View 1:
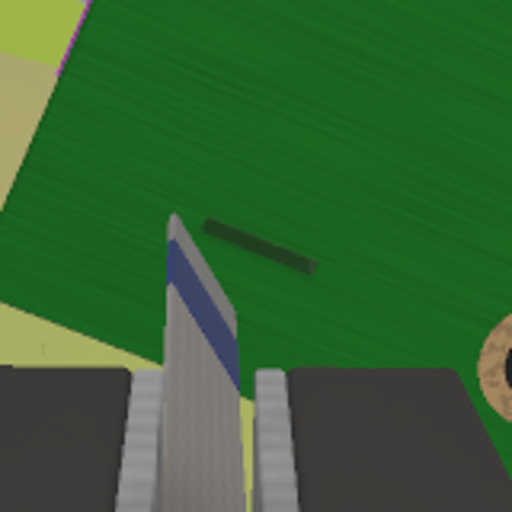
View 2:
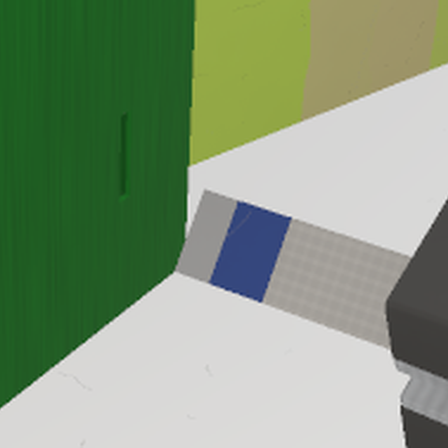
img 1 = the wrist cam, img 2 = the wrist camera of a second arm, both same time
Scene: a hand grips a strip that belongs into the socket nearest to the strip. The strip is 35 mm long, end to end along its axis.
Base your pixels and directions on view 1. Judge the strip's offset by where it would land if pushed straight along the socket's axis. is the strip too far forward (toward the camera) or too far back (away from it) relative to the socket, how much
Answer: too far forward, 3 mm
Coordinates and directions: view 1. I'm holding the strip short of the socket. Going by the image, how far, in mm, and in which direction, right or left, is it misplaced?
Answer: 4 mm, left
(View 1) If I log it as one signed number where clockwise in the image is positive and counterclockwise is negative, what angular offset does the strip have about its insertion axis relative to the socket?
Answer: 38°
